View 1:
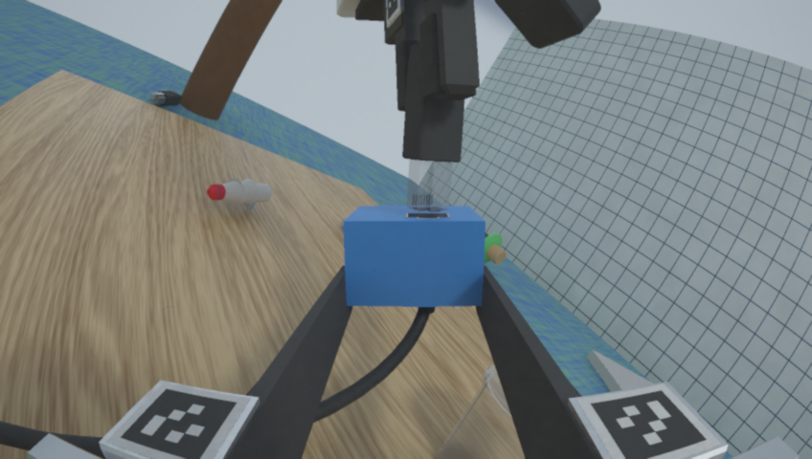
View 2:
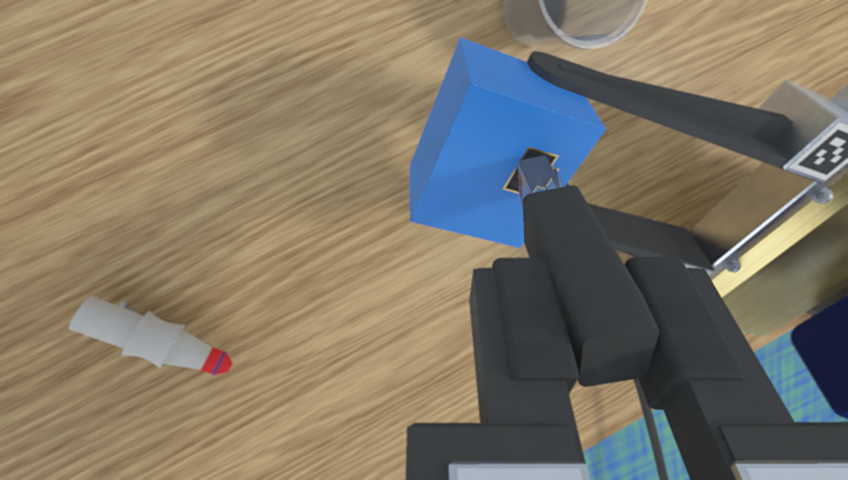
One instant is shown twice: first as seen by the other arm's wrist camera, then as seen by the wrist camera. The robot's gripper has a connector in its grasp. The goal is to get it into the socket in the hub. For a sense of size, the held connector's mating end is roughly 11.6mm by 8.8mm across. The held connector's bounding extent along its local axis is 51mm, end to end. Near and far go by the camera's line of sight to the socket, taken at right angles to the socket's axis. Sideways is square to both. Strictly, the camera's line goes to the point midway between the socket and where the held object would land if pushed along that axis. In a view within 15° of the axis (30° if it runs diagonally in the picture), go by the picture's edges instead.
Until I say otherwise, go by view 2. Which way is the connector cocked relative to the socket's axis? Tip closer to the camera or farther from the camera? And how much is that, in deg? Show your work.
If it were straight, the connector would be seen about 39° from end-on
It's seen about 38° from end-on
Its back end leans 39 - 38 = 1° closer to the camera, so its tip points farther from the camera
Answer: 1° farther

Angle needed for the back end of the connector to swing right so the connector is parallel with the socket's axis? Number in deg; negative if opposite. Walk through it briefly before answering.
Tip at [531, 177]
50 mm back along its center line: [615, 355]
If it were straight, that would be at [596, 365]
The difference has a component of 20.8 px right
At about 6.65 px/mm, that's 20.8 / 6.65 = 3.1 mm
Its back end leans asin(3.1 / 50) = 4° that way, so its tip points left
Answer: -4

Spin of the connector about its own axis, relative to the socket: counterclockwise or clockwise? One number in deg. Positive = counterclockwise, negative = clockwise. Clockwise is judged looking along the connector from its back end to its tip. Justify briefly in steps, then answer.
Across its tip, its midline runs from [513, 181] to [549, 174]
Matched to the socket, that would run from [515, 173] to [547, 182]
So it's rolled about 30° counterclockwise
Answer: 30
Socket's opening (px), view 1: [427, 215]
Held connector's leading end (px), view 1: [427, 208]
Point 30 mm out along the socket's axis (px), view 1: [428, 118]
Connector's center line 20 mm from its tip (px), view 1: [432, 144]
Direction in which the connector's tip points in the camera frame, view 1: [-0.06, 0.98, 0.20]
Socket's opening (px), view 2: [529, 172]
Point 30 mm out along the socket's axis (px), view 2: [560, 263]
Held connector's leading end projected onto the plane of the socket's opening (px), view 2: [529, 172]
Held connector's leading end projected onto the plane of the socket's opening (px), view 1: [427, 215]
